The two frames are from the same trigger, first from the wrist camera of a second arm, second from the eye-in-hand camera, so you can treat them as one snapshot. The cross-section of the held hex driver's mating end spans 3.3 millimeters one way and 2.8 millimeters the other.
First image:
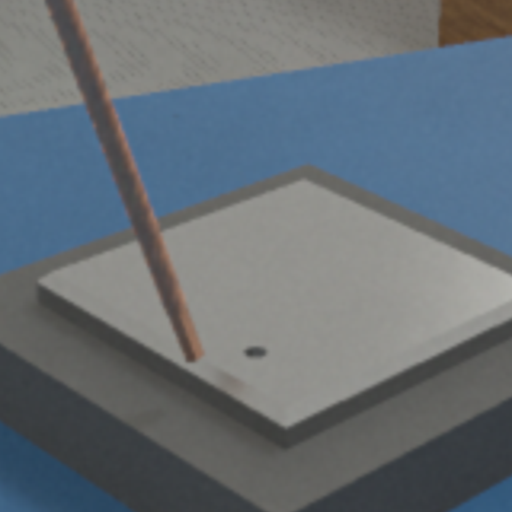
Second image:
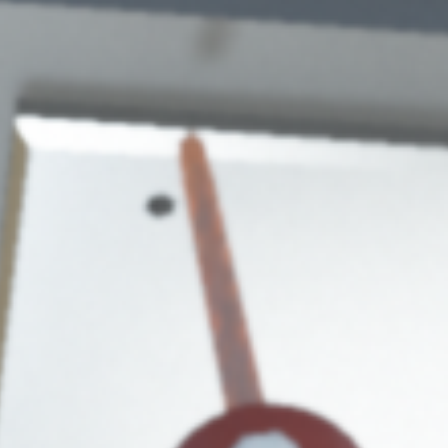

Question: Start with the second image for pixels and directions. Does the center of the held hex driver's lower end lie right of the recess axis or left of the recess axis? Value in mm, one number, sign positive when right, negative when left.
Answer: 3.8
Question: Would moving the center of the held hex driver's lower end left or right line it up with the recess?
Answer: left
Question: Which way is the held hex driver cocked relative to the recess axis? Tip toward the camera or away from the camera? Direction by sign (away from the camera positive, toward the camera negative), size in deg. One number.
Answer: 21
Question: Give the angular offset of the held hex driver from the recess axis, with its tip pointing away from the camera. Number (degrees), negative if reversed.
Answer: 21
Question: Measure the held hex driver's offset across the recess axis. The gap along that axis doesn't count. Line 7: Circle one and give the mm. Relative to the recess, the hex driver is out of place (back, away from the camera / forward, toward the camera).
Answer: Forward, toward the camera, 9.7 mm
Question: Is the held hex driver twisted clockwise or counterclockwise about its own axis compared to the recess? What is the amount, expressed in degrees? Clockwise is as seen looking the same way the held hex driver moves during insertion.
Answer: Can't tell exactly from this view: probably between 2 deg clockwise and 38 deg counterclockwise. I'd look again from closer, or from another side.
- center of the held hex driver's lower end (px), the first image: [194, 355]
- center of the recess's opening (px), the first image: [255, 352]
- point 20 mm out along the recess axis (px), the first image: [255, 231]
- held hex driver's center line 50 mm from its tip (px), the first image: [92, 87]
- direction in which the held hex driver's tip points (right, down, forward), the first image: [0.14, 0.69, 0.71]
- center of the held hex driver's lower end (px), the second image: [190, 146]
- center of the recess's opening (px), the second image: [160, 206]
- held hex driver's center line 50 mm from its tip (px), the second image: [228, 325]
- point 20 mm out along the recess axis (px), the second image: [172, 332]
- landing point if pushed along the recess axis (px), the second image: [189, 130]
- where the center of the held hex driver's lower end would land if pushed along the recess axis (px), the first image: [194, 372]
